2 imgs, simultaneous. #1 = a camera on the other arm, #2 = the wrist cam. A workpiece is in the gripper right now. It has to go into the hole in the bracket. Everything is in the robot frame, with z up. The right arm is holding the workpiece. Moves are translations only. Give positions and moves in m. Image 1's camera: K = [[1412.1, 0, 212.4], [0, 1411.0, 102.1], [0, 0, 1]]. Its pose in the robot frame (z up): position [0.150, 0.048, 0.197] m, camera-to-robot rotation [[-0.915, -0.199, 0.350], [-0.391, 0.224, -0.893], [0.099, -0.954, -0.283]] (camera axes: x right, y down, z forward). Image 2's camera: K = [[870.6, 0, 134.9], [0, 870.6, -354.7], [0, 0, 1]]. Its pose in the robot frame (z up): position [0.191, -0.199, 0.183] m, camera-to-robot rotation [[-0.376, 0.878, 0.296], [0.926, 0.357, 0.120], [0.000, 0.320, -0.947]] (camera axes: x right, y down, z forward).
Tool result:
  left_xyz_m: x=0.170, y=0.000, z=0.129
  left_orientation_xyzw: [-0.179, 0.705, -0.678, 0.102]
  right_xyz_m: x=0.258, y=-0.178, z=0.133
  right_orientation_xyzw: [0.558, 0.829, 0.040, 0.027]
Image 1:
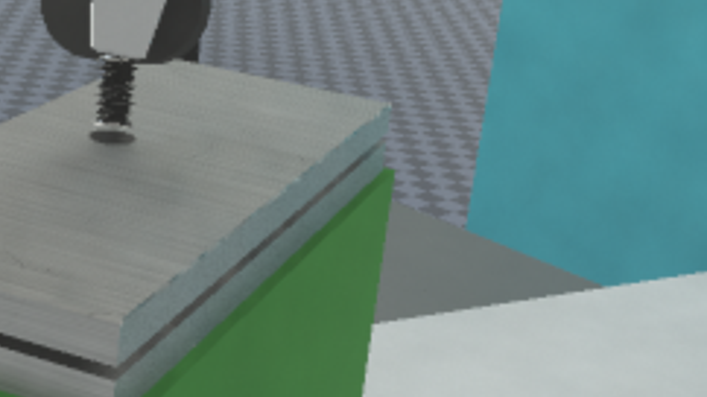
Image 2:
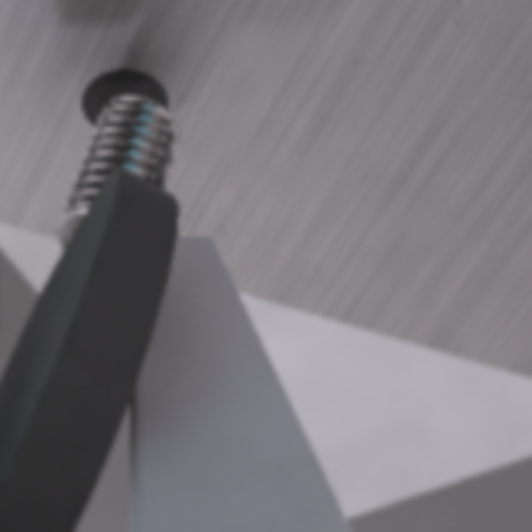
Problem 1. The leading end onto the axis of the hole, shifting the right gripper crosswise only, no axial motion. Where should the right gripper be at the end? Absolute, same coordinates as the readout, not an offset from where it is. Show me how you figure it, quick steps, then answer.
Now at x=0.258, y=-0.178, z=0.133
Move by x=0.001, y=-0.001, z=0.000
x: 0.258 + 0.001 = 0.259
y: -0.178 - 0.001 = -0.179
z: 0.133 + 0.000 = 0.133
Final answer: x=0.259, y=-0.179, z=0.133
